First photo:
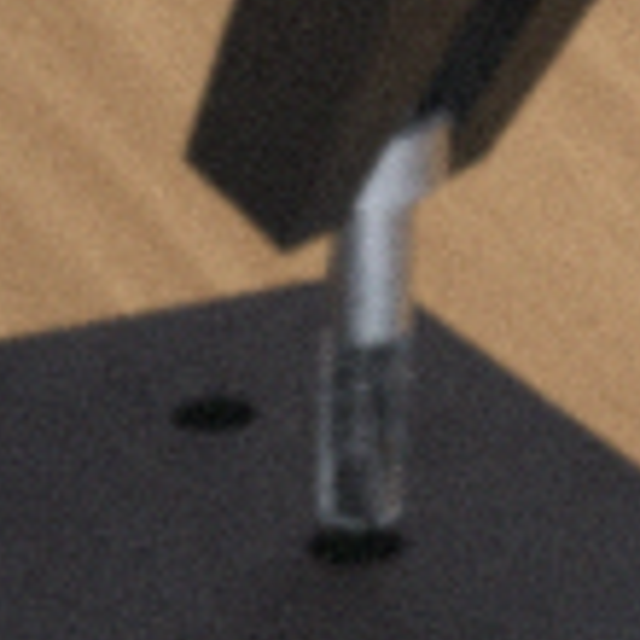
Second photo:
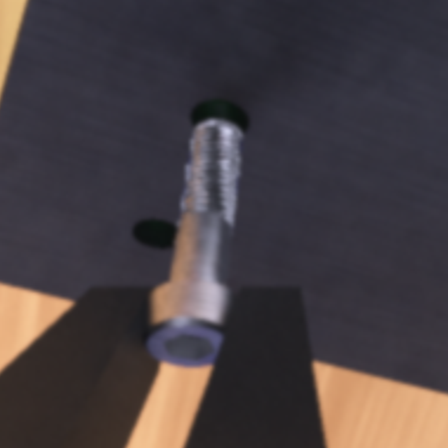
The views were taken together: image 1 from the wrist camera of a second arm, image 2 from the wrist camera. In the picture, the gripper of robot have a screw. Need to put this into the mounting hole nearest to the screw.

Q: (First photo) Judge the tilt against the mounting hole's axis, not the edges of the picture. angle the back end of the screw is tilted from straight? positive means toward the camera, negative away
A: +2°
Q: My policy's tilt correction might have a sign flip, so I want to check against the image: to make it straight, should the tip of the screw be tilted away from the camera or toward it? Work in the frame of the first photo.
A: The tip should be tilted toward the camera.
